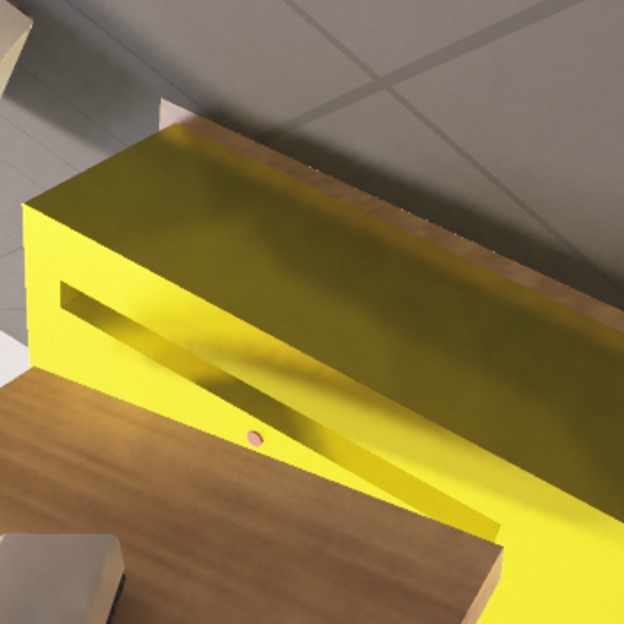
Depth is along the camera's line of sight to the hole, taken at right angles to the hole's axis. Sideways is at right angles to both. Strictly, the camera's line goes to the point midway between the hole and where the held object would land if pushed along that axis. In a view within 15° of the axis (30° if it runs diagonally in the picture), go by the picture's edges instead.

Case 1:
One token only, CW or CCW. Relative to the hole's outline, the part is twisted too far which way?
CCW
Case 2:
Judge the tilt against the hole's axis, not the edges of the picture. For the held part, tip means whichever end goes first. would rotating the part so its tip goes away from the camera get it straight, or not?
no
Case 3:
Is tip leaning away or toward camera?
away
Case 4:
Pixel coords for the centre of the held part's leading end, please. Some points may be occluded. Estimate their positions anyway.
(243,459)
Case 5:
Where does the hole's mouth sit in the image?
(260,406)
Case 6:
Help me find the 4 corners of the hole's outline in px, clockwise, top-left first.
(60,279), (501,524), (491,551), (60,307)
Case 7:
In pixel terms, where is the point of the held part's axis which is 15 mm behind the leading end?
(143,558)
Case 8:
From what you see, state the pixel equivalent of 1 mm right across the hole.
9.2
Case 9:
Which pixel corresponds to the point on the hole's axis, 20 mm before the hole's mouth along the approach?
(132,533)
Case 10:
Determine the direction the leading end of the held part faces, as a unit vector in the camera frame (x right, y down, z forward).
[0.45, -0.36, 0.82]
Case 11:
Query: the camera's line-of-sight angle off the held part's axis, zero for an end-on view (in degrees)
52.5°
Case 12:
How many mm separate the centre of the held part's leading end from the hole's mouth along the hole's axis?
7.0 mm
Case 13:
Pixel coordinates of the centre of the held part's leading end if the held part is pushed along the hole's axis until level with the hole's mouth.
(282,418)
